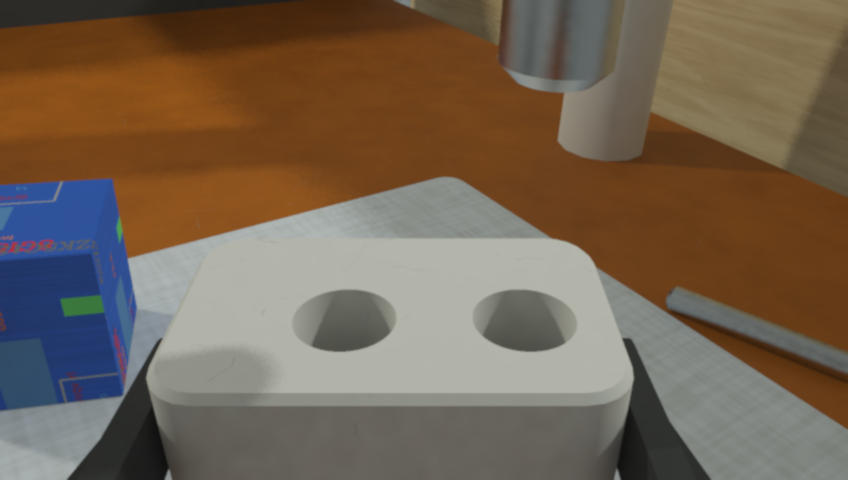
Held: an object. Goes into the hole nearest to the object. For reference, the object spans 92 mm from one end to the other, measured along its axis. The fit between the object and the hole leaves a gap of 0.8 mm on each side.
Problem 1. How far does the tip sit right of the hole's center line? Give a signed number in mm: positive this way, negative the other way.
1.0

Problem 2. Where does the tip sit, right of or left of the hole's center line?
right

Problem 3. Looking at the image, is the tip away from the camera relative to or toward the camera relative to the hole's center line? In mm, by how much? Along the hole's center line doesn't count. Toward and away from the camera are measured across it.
1.8 mm toward

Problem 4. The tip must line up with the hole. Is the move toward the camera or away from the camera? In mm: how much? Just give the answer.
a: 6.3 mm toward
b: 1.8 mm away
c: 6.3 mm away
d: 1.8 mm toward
b

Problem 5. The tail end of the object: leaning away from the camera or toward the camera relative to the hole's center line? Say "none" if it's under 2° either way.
none

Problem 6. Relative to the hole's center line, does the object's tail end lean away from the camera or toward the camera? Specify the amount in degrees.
1° away

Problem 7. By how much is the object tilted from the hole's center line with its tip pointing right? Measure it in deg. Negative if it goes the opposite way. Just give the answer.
-2

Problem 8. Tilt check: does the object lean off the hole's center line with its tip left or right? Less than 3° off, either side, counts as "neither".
neither

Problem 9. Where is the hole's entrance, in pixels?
(524, 318)

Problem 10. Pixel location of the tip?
(553, 79)

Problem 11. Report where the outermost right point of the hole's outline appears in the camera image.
(577, 324)

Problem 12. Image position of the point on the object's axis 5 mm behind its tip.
(558, 36)

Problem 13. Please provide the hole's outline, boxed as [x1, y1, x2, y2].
[472, 289, 577, 351]

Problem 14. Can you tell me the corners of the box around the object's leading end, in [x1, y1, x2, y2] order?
[513, 67, 594, 92]

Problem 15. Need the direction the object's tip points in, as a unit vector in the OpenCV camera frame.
[-0.03, 0.86, 0.50]

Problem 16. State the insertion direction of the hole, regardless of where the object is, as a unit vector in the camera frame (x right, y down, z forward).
[0.00, 0.86, 0.51]

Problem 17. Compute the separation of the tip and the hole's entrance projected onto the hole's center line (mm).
35.9

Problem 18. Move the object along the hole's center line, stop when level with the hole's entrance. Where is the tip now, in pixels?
(530, 327)

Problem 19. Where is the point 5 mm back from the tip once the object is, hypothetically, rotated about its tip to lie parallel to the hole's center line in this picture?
(557, 36)
